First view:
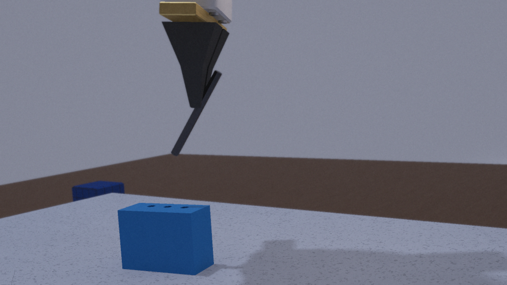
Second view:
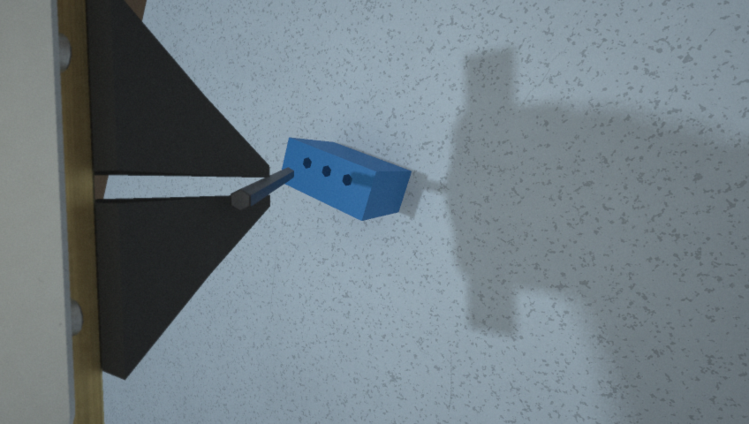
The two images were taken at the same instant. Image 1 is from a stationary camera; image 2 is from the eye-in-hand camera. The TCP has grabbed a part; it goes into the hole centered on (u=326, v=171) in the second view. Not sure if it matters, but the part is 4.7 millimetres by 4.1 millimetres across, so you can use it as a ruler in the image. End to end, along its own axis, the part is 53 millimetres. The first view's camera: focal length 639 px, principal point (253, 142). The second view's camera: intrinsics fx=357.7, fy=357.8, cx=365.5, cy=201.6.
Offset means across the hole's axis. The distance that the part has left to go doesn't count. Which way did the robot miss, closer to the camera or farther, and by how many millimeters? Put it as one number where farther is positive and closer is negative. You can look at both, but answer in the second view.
-6.2 mm

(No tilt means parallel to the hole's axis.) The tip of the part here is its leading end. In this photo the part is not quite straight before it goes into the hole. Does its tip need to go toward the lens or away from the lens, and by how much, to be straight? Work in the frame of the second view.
Toward the lens, 33°

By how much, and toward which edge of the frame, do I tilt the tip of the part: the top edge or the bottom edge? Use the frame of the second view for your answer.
5° toward the bottom edge

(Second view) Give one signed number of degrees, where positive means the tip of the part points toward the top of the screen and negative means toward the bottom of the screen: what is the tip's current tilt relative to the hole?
5

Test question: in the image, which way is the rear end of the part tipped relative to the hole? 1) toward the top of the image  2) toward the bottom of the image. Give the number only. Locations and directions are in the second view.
2

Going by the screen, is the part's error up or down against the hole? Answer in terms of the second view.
The error is down on the screen.

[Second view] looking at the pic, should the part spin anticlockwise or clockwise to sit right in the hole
clockwise

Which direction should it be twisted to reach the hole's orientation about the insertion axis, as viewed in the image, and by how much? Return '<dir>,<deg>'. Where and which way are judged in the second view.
clockwise,13

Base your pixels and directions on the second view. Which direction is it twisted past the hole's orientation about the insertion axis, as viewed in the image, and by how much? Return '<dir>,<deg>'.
counterclockwise,13
